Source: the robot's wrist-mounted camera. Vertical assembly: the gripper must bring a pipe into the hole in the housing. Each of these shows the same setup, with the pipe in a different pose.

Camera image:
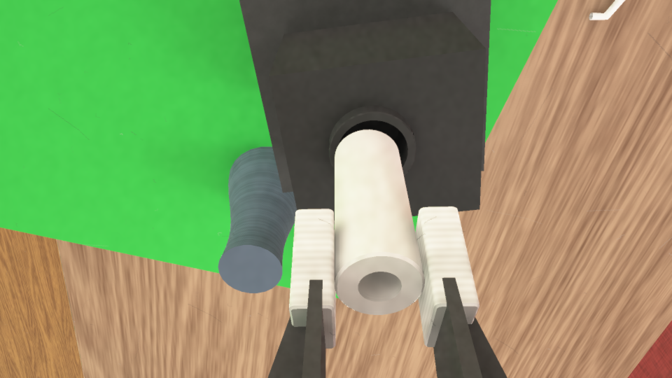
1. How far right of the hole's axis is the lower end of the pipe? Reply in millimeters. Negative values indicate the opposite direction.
-2.0
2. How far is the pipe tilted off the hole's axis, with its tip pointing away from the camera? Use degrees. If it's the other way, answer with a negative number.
-3
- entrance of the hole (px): [372, 152]
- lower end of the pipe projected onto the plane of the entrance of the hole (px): [366, 156]
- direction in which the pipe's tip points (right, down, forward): [0.00, -0.59, 0.81]

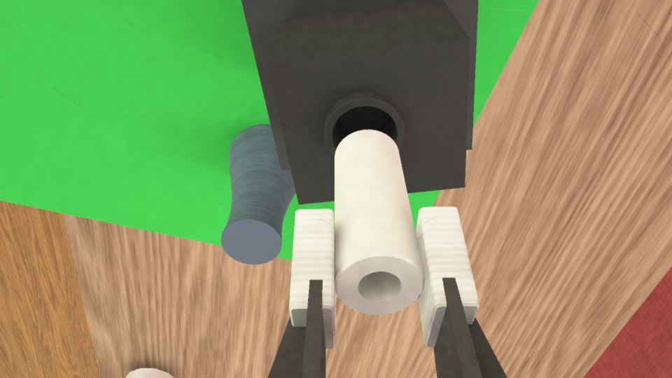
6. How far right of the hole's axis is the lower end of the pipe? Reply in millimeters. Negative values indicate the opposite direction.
0.0
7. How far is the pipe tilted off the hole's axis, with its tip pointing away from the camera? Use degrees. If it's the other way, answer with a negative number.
0
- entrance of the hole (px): [364, 135]
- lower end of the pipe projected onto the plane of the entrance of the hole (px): [364, 135]
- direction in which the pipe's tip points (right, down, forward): [0.00, -0.59, 0.81]

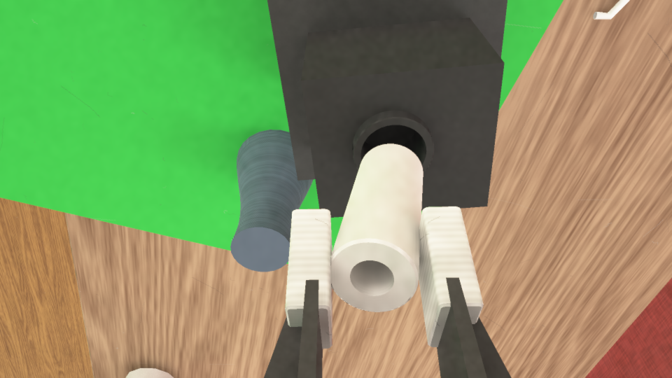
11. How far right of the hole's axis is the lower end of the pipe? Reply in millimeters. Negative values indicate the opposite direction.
-2.1
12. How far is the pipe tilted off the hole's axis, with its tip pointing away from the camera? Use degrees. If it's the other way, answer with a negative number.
10
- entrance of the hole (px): [393, 153]
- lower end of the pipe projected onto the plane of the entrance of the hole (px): [387, 153]
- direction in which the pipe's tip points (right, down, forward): [0.18, -0.46, 0.87]
